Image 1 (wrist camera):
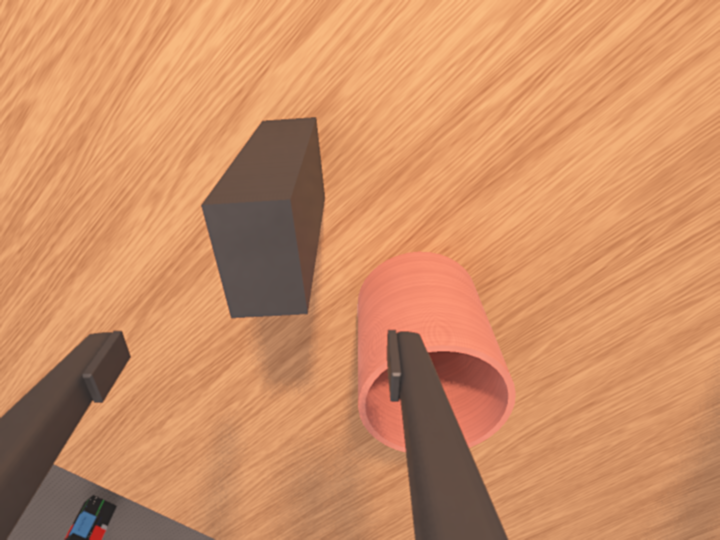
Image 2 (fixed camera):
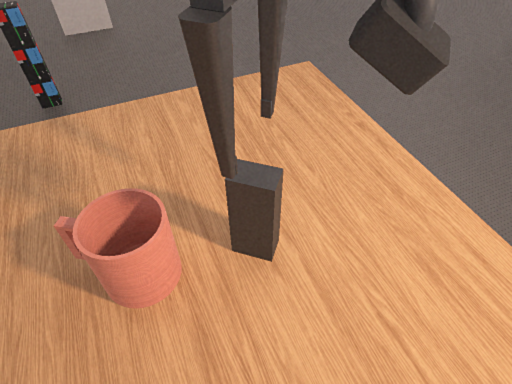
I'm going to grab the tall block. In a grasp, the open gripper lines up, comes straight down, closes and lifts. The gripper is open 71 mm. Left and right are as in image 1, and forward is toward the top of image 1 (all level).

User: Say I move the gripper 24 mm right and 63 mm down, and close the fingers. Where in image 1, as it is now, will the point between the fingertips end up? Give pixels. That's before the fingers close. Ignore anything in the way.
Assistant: [348, 236]

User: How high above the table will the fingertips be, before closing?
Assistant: 93 mm

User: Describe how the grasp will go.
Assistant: A finger hits the tall block on the way in.
